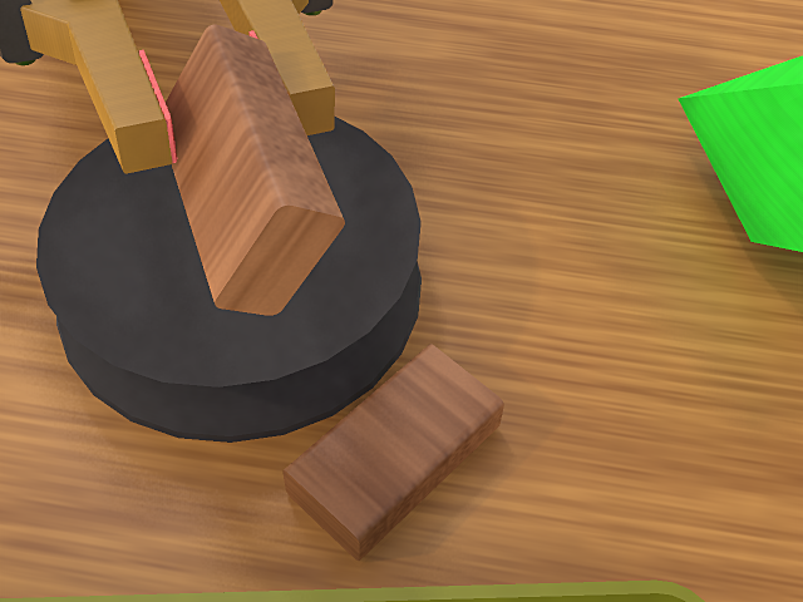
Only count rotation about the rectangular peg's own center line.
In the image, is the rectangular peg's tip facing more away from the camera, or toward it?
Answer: toward

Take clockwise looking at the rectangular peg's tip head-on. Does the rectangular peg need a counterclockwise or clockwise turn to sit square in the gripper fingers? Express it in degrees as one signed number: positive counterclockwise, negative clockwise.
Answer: 31

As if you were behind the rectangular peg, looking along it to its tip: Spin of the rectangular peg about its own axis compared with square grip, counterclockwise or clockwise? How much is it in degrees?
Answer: counterclockwise, 31°
